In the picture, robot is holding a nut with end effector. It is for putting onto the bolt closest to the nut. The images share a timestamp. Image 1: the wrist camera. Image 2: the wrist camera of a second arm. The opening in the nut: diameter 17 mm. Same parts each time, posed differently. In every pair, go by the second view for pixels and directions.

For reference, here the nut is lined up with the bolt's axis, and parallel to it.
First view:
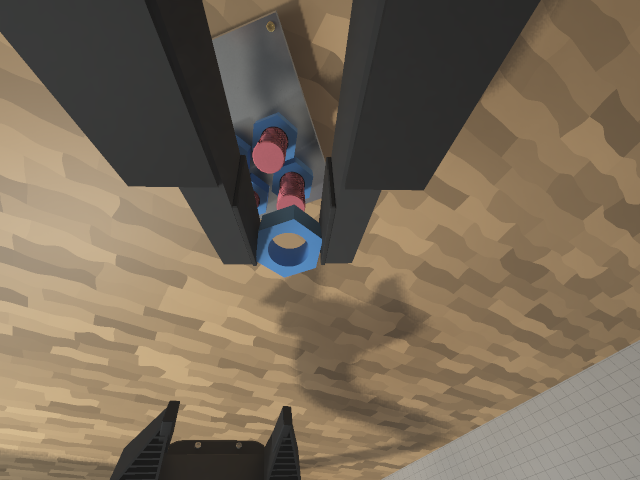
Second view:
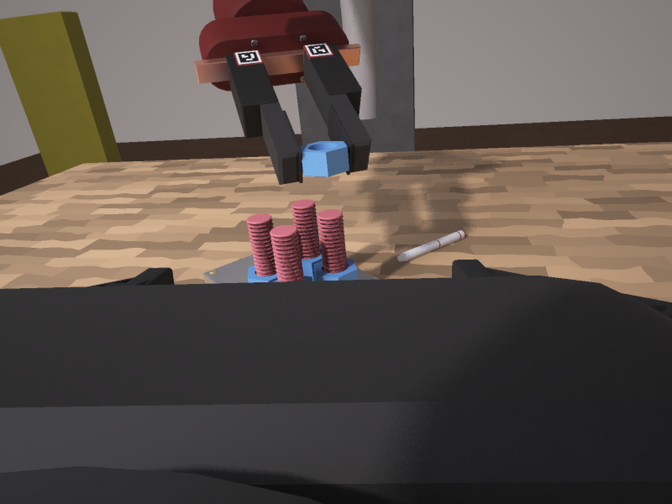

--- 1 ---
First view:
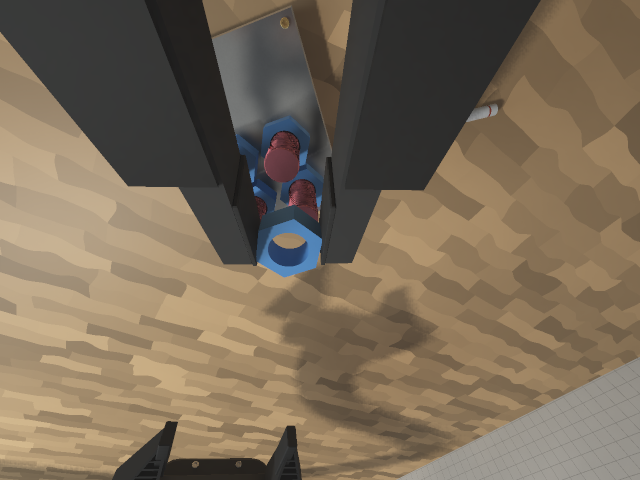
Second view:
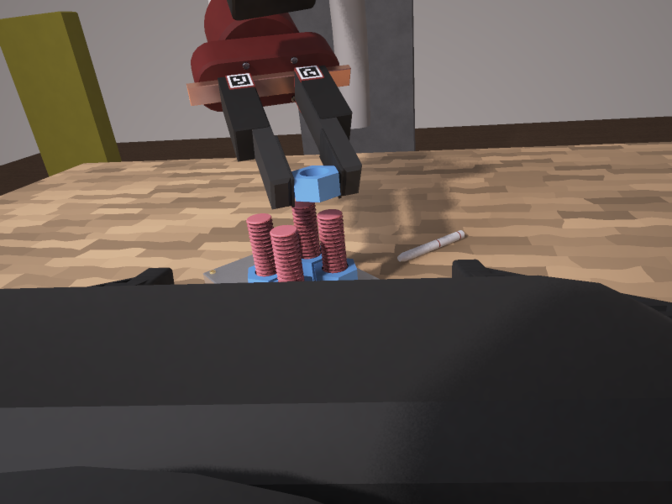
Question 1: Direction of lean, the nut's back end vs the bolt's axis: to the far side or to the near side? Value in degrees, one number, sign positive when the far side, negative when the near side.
0
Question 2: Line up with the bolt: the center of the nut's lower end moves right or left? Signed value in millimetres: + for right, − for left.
6.2
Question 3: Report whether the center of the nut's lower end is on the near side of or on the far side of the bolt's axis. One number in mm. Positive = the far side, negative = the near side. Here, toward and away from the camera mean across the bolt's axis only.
-1.6
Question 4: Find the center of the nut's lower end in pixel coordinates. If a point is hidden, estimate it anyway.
(316, 194)
